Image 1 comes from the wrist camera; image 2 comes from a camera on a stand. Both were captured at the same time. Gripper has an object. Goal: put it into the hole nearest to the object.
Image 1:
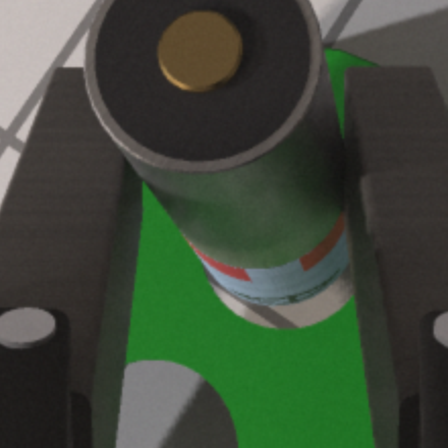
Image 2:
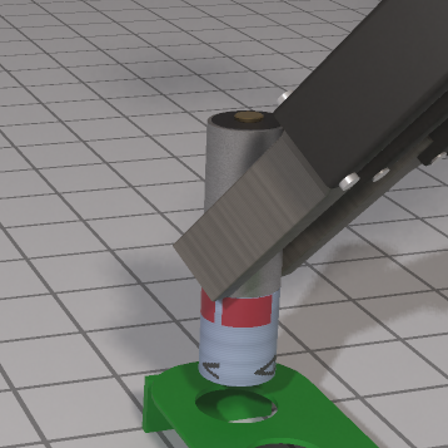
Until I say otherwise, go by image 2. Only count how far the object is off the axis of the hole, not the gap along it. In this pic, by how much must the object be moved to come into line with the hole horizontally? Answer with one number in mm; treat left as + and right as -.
-1 mm

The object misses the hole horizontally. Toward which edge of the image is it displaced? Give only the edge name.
left

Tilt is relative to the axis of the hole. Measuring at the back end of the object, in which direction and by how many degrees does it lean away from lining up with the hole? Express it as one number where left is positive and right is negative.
+2°

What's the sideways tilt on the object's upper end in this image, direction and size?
Left, 2°

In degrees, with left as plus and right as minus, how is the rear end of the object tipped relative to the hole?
+2°

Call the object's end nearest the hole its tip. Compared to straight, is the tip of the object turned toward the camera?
Yes
